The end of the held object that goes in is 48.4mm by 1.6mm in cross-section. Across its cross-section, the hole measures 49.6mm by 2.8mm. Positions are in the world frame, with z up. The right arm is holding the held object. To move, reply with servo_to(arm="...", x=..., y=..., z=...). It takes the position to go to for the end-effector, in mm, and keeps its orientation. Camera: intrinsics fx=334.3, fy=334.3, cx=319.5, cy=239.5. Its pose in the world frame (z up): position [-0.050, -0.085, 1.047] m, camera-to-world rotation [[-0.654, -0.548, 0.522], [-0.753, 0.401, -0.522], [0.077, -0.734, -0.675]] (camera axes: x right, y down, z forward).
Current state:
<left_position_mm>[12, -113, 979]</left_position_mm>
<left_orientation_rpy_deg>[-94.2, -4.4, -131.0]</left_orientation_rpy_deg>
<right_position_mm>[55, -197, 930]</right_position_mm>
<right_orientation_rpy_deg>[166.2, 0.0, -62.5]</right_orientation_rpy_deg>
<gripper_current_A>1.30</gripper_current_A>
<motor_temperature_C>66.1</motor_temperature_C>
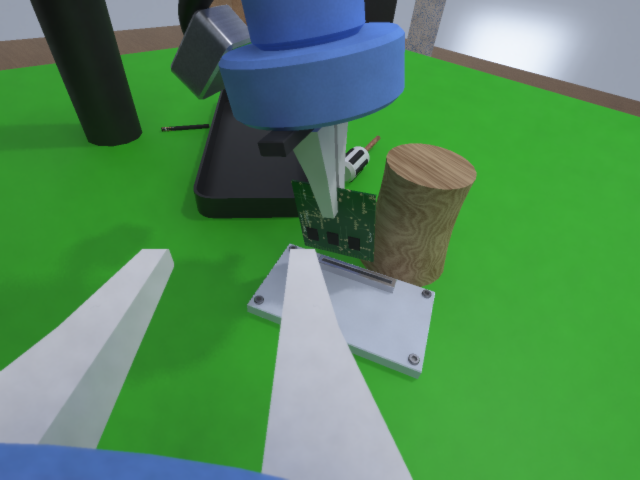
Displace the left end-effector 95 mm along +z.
servo_to(arm="left", x=12, y=-113, z=1074)
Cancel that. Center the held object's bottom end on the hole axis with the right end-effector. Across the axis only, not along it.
servo_to(arm="right", x=43, y=-204, z=930)
